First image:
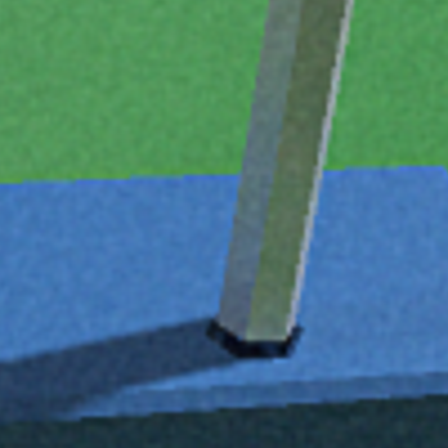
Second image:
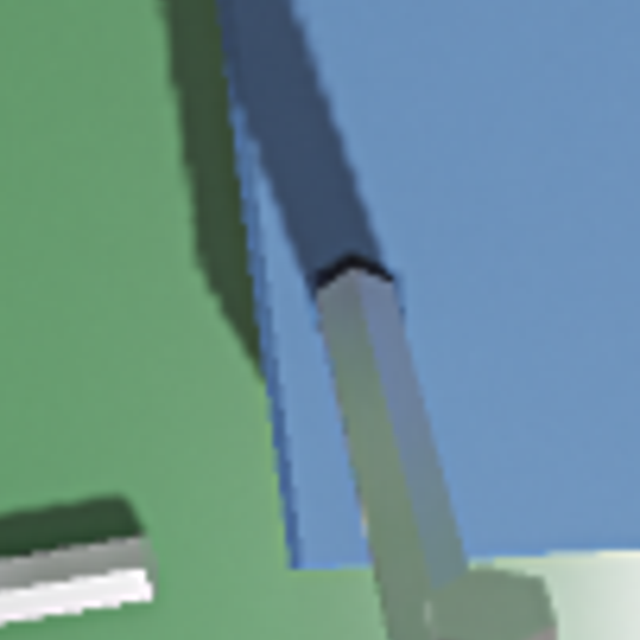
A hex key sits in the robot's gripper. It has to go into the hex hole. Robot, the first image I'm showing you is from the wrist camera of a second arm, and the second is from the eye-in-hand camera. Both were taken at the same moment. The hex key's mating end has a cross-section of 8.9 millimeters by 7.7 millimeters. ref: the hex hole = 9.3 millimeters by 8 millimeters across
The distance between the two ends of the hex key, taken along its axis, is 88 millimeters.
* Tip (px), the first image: [255, 327]
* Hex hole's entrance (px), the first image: [254, 332]
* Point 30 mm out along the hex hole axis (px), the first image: [288, 95]
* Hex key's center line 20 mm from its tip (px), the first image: [283, 160]
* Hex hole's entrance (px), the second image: [355, 300]
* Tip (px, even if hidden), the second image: [355, 303]
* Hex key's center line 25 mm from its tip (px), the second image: [390, 446]
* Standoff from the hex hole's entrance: 0.7 mm
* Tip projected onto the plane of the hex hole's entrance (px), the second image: [355, 300]
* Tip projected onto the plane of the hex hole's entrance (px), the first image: [254, 332]
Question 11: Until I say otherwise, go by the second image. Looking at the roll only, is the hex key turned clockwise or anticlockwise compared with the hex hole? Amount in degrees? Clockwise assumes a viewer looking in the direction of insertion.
0°
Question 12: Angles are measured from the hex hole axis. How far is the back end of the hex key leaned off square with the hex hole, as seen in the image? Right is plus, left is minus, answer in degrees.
8°
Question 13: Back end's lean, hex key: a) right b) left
a
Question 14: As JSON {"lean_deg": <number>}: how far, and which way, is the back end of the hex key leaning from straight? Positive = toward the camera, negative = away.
{"lean_deg": -4}
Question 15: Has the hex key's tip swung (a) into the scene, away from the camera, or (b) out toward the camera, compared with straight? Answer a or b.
b
